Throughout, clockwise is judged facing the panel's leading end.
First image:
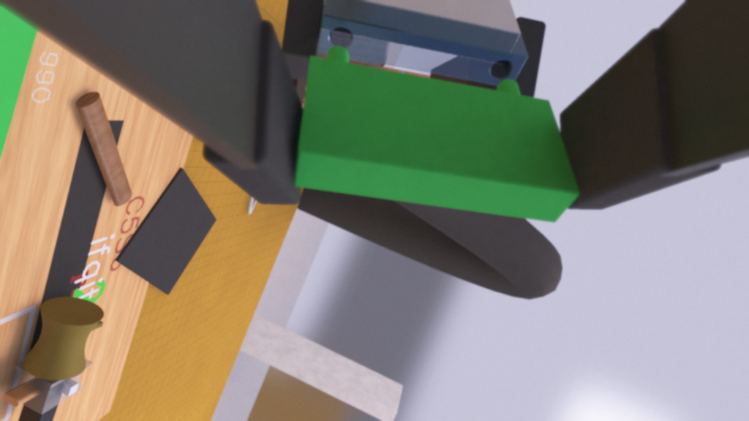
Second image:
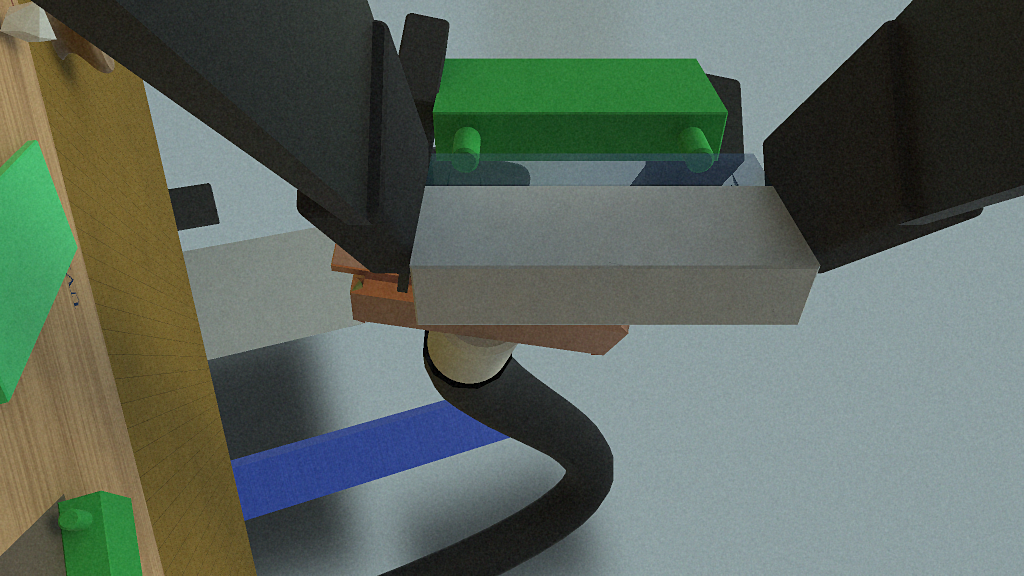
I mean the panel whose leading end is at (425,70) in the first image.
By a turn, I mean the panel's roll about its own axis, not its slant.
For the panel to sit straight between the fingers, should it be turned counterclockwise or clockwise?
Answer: Clockwise
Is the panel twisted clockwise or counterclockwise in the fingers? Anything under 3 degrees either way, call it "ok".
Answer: Counterclockwise
